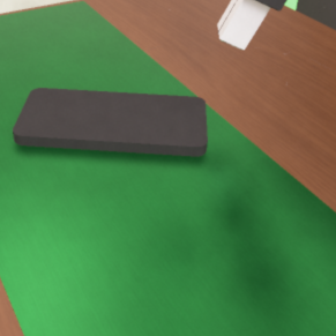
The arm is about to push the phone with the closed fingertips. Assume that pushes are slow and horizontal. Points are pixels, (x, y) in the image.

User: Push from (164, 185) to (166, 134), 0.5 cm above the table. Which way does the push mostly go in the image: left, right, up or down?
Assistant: up

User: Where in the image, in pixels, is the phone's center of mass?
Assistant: (113, 119)

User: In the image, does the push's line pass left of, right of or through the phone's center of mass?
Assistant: Right of it

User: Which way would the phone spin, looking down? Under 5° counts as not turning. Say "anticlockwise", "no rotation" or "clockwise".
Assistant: anticlockwise
